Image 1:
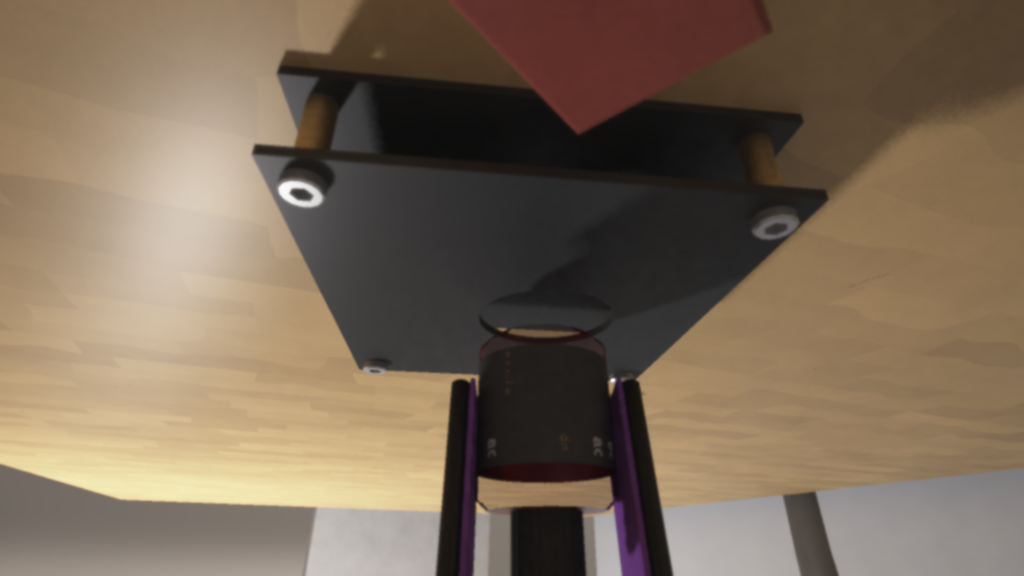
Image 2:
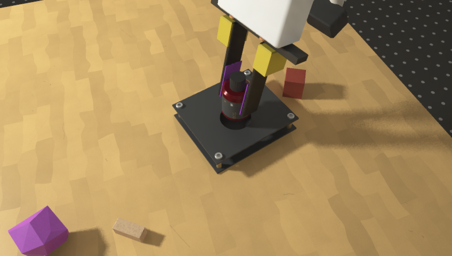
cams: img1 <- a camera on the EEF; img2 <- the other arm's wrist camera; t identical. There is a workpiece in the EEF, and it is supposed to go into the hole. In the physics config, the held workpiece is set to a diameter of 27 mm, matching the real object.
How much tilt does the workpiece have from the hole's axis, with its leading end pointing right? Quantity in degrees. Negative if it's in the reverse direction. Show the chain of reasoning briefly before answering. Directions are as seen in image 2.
Leading end at (236,111)
30 mm back along its center line: (237,89)
If it were straight, that would be at (236,88)
The difference has a component of 0.6 px right
At about 1.14 px/mm, that's 0.6 / 1.14 = 0.5 mm
Its tail end leans asin(0.5 / 30) = 1° that way, so its leading end points left
Answer: -1
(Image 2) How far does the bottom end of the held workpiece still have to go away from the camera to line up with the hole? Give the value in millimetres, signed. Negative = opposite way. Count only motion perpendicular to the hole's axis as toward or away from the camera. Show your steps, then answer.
Image 2: leading end at (236,111), hole at (235,117)
Image 1: leading end at (541,345), hole at (545,320)
Let g be the gap along the axis, d the offset away from image 2's camera, and s the offset to the right in image 2
s ≈ 0.6 mm
In image 2 it looks 5.7 mm out along the axis: 0.64 g + 0.77 d = 5.7
In image 1 it looks 5.4 mm out along the axis: 0.92 g - 0.28 d - 0.28 s = 5.4
Solving: g = 6.6 mm, d = 1.9 mm
Answer: -1.9
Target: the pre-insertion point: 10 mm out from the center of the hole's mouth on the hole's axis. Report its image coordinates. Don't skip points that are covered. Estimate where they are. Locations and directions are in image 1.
(546,362)
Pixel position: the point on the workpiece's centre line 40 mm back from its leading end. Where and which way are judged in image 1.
(547,551)
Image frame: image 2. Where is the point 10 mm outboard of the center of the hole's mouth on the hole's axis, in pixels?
(235,110)
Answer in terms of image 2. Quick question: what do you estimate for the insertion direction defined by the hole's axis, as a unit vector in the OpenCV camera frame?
[0.01, 0.61, 0.79]
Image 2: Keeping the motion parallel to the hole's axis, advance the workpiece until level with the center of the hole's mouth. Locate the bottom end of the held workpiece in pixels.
(236,115)
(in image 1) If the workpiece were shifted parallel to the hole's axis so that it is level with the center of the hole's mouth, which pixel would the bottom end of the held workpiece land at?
(541,317)
